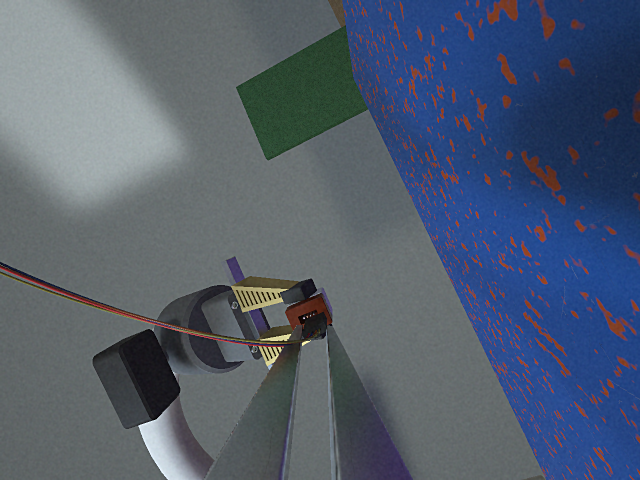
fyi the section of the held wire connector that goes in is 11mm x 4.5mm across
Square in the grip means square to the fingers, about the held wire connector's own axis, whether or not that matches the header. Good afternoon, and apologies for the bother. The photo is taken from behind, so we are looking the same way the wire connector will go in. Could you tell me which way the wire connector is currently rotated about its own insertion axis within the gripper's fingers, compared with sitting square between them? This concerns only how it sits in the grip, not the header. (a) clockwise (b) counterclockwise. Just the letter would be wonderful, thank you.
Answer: b

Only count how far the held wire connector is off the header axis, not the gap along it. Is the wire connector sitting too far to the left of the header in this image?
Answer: No

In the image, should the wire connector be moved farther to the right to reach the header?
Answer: No

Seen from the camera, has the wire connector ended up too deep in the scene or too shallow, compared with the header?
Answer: Too shallow

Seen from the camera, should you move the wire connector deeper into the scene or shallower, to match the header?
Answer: Deeper
